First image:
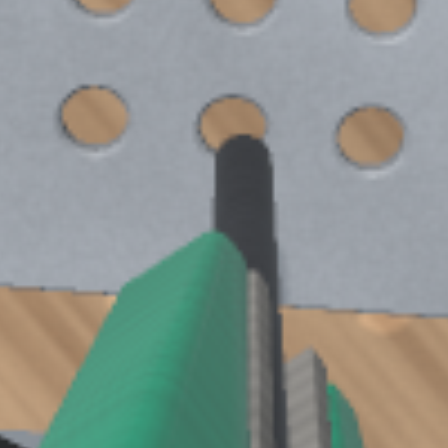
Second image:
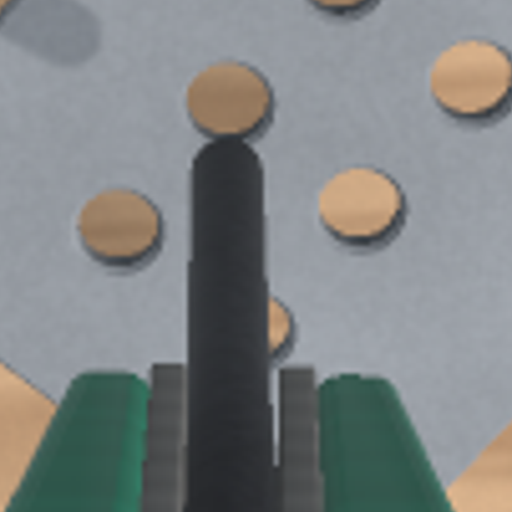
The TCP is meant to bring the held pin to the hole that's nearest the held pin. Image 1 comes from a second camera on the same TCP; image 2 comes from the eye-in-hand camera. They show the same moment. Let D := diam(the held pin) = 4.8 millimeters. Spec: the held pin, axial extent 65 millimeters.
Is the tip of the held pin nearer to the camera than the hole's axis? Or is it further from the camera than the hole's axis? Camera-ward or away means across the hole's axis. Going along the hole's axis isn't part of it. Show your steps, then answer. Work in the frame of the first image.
The first image: tip at (243, 159), hole at (232, 131)
The second image: tip at (227, 169), hole at (226, 105)
Let g be the gap along the axis, d the offset away from the first image's camera, and s the offset to the right in the first image
s ≈ 0.9 mm
In the first image it looks 2.3 mm out along the axis: 0.31 g + 0.95 d - 0.01 s = 2.3
In the second image it looks 4.2 mm out along the axis: 0.33 g - 0.53 d + 0.78 s = 4.2
Solving: g = 9.5 mm, d = -0.7 mm
Answer: nearer
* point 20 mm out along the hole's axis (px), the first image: (232, 208)
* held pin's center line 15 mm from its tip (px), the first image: (244, 218)
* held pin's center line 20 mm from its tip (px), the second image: (228, 288)
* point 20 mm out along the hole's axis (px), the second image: (224, 209)
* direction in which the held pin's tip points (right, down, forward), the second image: [-0.01, -0.33, 0.94]
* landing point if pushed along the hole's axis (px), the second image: (227, 120)
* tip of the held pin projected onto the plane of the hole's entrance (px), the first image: (242, 124)
